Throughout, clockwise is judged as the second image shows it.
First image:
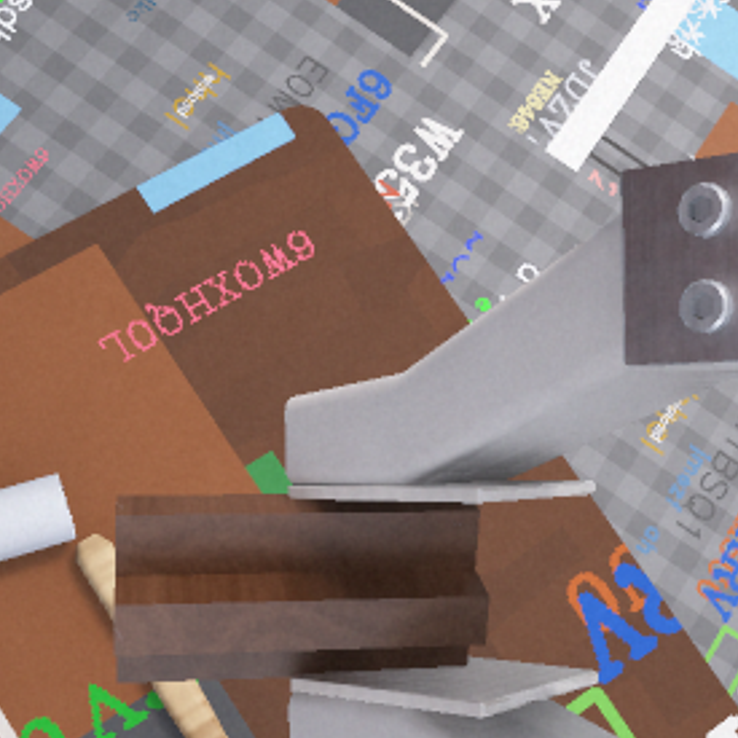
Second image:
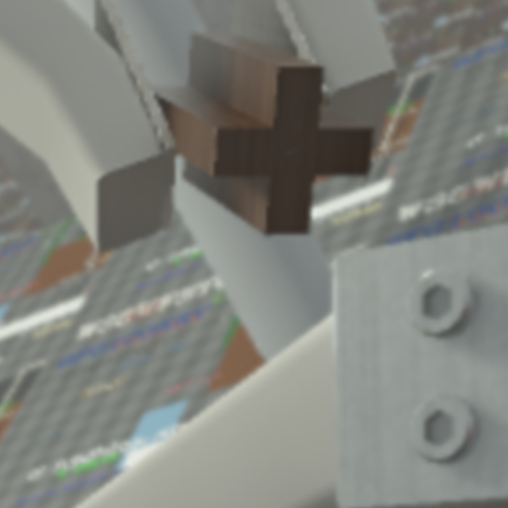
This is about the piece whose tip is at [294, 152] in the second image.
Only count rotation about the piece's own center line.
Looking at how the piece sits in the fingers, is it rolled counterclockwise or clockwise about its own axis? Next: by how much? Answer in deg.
Clockwise, 19°

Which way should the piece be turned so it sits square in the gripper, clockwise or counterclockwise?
Counterclockwise
